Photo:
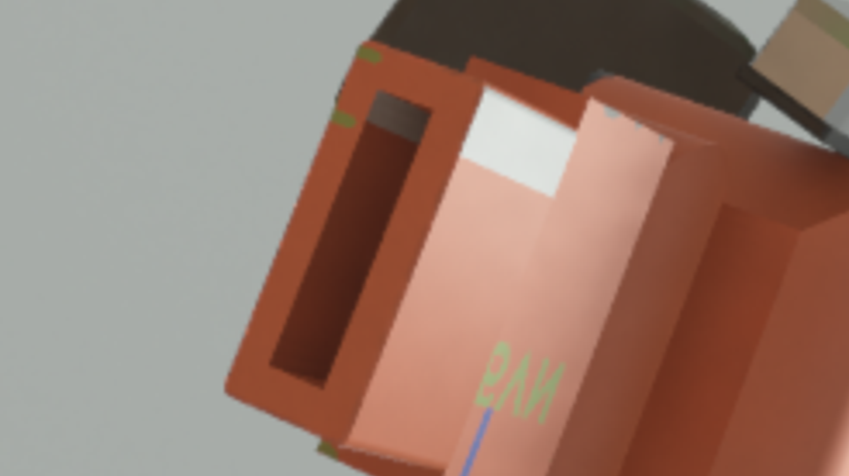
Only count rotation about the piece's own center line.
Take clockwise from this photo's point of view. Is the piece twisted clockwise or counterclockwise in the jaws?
Counterclockwise
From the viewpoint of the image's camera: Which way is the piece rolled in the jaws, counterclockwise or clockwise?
Counterclockwise
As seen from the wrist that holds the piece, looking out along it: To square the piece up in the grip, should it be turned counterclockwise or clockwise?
Counterclockwise
